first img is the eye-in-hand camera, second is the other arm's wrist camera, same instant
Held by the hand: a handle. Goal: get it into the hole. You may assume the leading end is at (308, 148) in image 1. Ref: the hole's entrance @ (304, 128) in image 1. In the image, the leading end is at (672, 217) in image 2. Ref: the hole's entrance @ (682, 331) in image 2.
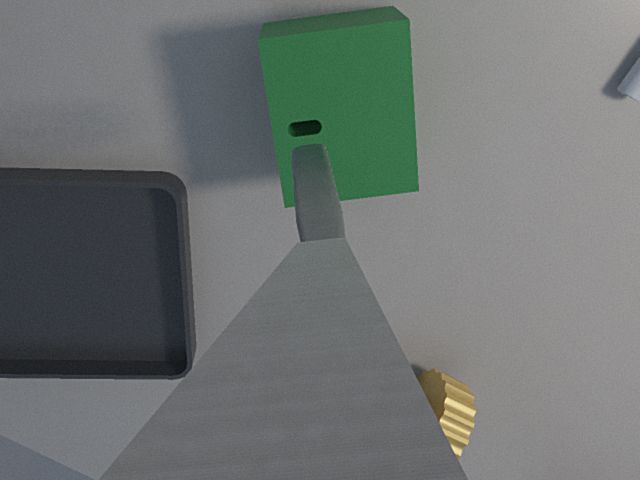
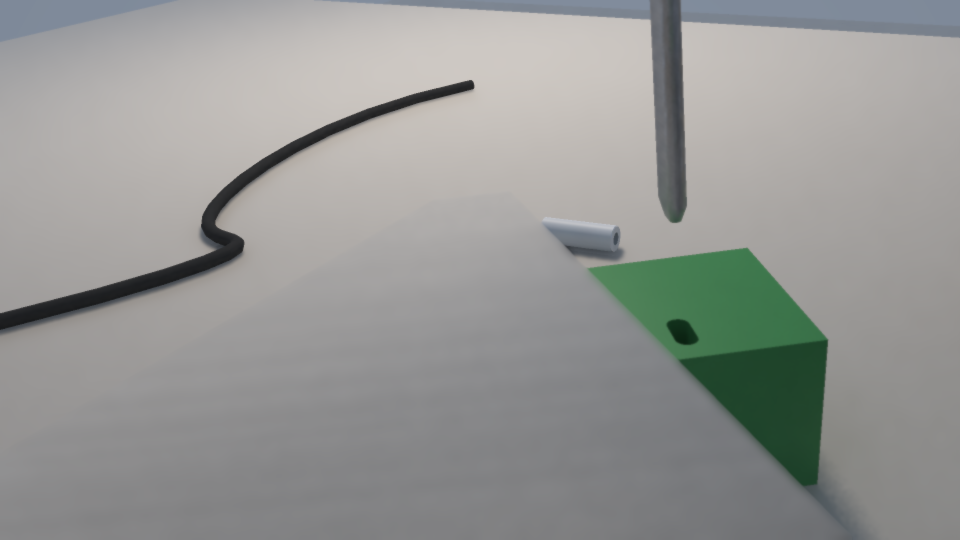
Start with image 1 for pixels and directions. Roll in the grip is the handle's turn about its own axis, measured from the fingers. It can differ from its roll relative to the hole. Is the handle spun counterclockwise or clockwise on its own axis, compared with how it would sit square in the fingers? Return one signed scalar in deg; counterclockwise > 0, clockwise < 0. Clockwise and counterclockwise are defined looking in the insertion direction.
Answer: 0
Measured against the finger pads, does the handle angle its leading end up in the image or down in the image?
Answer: down
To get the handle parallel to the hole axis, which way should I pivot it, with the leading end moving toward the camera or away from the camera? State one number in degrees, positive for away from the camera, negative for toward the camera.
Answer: -1
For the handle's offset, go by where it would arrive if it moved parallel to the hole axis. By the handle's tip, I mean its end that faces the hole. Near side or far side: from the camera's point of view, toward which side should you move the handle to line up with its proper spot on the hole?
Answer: Far side
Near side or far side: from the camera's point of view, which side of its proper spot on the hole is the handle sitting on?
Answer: Near side
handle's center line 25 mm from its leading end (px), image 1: (312, 173)
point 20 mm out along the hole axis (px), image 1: (305, 145)
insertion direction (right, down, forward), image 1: [-0.03, -0.45, 0.89]
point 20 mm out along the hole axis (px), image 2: (682, 255)
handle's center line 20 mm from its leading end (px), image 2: (669, 131)
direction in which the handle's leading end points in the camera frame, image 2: [0.12, 0.91, 0.40]
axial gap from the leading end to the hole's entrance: 29.3 mm
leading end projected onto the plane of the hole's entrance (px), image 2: (673, 330)
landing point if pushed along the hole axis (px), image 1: (307, 123)
